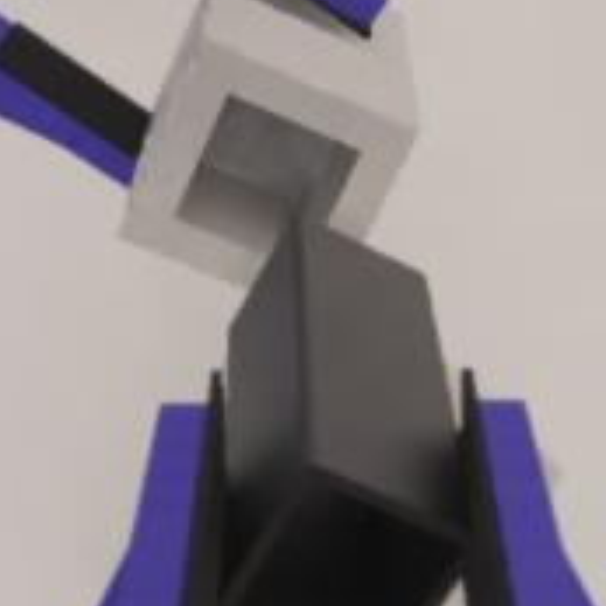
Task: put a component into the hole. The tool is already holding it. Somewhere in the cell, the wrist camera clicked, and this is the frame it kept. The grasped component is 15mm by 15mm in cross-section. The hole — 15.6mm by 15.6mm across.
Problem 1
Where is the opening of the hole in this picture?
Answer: x=266, y=184

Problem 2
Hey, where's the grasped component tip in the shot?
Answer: x=327, y=306

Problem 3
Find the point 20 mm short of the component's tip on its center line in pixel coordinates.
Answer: x=334, y=404

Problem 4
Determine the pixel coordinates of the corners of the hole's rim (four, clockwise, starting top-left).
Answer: x=228, y=92, x=362, y=151, x=303, y=272, x=172, y=218

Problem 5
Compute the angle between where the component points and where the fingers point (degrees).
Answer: 2

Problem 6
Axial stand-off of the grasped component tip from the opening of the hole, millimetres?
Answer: 22.9 mm

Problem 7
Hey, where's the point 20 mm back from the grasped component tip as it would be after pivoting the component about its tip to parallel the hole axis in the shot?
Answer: x=327, y=402

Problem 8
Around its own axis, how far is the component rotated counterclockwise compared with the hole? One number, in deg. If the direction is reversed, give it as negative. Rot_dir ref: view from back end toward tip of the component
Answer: -4

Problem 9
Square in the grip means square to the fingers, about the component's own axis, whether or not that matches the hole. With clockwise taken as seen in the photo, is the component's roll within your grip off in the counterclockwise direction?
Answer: No

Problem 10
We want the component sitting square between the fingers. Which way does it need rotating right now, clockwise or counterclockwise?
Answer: It needs rotating counterclockwise, by 29°.

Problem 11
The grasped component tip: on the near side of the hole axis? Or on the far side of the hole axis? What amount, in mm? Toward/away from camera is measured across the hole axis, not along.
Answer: 3.7 mm to the far side

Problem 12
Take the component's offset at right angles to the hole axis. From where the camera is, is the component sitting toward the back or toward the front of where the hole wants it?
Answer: back

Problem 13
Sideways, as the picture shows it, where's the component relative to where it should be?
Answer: Too far right

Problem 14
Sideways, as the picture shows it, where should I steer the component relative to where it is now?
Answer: Further left

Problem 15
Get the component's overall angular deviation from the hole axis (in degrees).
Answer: 2
